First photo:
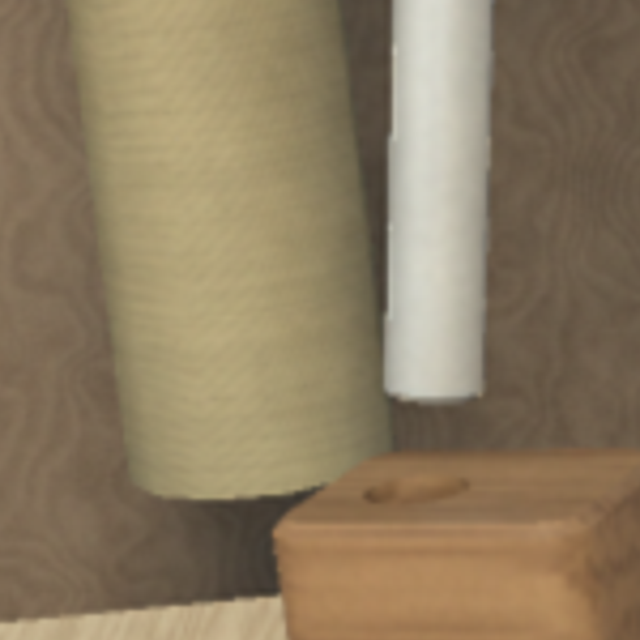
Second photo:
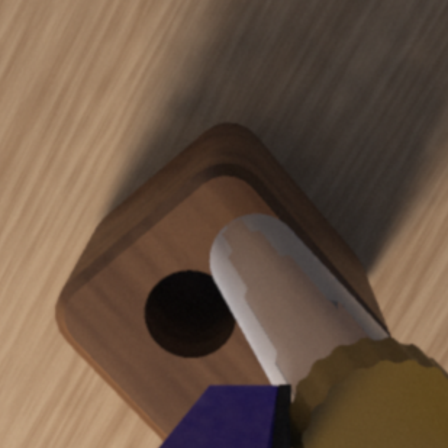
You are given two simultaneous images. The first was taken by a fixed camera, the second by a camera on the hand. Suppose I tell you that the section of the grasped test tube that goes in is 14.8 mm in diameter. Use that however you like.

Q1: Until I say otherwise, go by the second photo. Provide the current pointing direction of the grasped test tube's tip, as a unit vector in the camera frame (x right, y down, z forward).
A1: [-0.25, -0.33, 0.91]
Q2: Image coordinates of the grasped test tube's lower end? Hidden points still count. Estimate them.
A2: (254, 257)
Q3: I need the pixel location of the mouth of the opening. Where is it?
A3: (190, 314)
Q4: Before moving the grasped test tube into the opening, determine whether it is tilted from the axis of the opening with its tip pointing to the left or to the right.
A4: left
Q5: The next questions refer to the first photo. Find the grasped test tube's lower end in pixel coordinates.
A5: (434, 396)
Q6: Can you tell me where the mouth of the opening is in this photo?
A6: (416, 490)
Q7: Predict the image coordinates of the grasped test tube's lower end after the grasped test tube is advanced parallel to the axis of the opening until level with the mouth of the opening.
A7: (442, 460)
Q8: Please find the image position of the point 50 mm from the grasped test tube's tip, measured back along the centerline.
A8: (442, 65)
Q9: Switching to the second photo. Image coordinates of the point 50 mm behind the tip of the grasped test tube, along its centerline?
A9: (322, 352)
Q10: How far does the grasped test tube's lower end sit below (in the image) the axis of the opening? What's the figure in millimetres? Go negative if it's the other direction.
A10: -12.1
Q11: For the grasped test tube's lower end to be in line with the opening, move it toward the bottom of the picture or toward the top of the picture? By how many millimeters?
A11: down, 12.1 mm
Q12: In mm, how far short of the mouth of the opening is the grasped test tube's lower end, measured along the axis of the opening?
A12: 10.1 mm
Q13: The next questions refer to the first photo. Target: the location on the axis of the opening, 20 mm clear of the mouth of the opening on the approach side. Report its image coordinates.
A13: (400, 357)
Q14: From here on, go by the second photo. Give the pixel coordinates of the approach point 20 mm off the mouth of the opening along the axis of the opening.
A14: (185, 349)
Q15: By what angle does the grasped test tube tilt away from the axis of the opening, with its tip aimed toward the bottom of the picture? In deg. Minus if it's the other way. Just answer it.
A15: -1
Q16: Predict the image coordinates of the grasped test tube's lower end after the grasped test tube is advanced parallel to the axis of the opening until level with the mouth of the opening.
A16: (253, 244)
